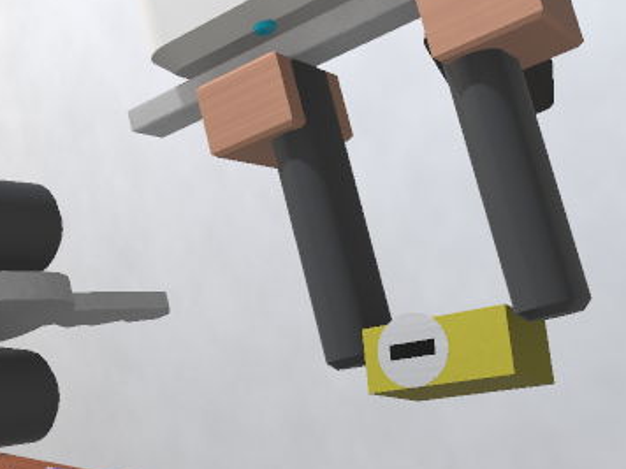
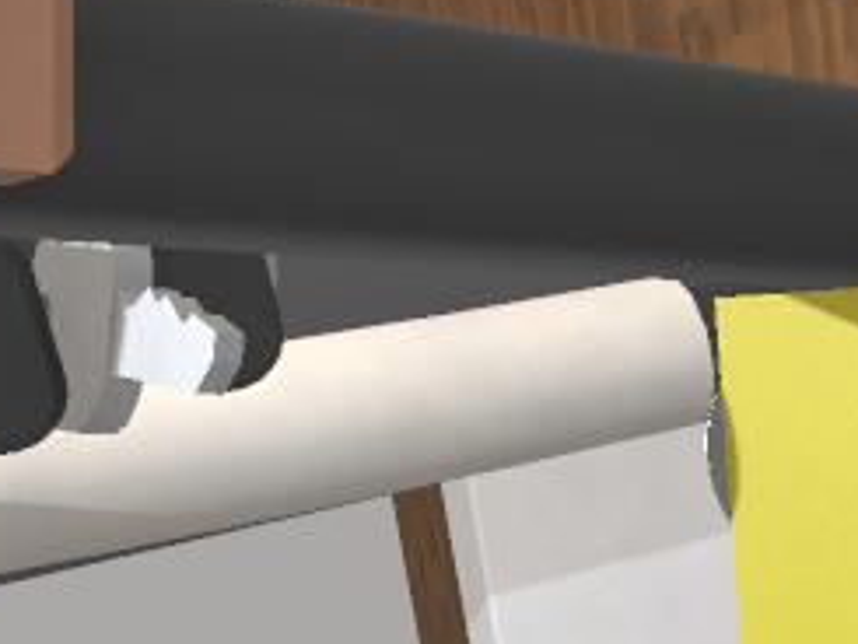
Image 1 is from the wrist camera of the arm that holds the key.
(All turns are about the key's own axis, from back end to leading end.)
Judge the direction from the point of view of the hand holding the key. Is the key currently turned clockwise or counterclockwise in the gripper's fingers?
counterclockwise
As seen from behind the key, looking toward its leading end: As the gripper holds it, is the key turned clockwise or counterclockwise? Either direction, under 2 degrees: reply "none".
counterclockwise
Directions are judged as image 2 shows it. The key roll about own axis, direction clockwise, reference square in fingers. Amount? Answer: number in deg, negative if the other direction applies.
+20.1
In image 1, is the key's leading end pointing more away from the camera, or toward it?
away
